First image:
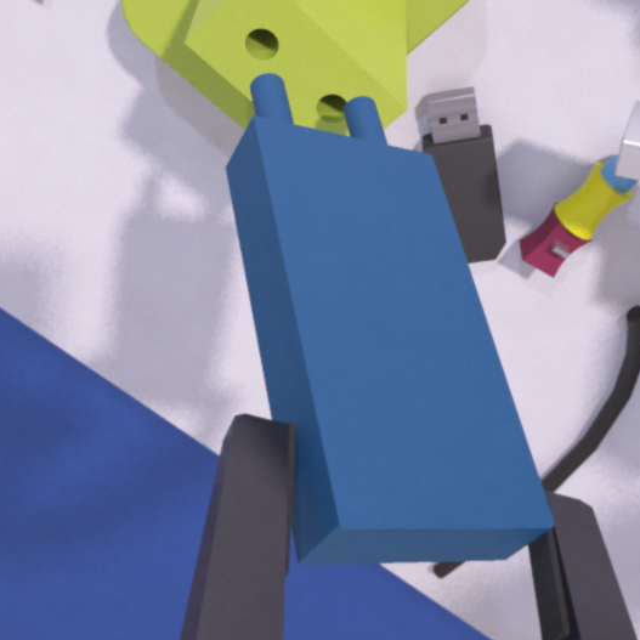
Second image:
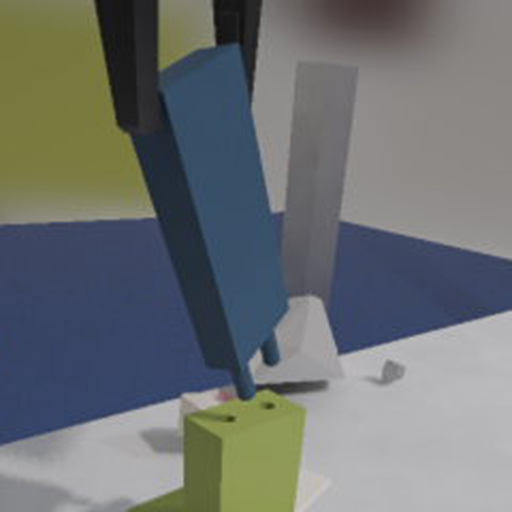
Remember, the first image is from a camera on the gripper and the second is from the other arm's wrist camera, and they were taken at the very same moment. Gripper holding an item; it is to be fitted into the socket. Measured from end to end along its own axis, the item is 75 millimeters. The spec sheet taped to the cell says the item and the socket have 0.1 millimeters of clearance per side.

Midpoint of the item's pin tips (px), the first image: (313, 95)
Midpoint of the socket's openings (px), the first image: (298, 77)
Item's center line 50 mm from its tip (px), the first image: (383, 363)
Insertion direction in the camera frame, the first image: [0.04, -0.68, 0.74]
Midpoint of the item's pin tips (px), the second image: (260, 379)
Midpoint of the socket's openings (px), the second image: (246, 411)
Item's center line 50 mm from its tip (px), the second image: (214, 201)
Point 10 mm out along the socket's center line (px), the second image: (248, 381)
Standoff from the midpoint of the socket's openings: 12.3 mm
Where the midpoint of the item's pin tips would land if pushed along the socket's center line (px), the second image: (257, 417)
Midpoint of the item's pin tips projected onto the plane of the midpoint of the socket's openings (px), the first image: (318, 58)
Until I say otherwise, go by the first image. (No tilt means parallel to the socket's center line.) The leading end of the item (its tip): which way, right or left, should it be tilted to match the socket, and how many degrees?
Right, 16°
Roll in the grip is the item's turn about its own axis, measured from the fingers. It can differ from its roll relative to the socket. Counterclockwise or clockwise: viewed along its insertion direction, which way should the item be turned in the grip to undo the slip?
It should be turned counterclockwise in the grip.
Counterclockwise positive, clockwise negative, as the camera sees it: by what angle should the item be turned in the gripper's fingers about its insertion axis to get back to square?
5°
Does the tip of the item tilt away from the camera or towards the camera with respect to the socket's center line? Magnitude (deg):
Towards, 13 degrees
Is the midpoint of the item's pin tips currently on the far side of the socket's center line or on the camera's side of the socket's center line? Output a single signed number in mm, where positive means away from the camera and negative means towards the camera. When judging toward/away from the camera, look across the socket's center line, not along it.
-4.0
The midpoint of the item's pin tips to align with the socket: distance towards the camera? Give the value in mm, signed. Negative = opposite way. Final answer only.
-4.0
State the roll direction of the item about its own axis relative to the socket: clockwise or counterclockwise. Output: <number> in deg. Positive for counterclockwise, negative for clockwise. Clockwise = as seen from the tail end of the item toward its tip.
19
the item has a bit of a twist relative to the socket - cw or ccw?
ccw
